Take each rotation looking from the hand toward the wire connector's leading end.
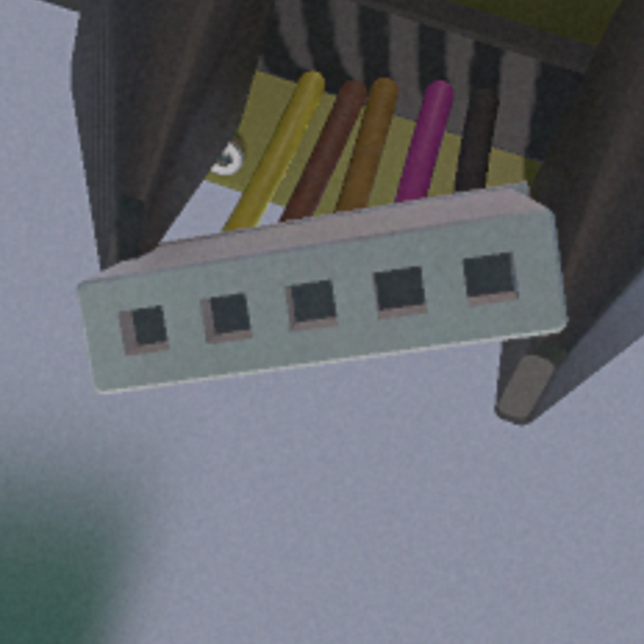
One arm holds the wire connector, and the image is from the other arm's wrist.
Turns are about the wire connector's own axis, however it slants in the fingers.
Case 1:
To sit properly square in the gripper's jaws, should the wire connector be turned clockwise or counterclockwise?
Counterclockwise
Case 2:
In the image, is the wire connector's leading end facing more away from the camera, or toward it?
Toward
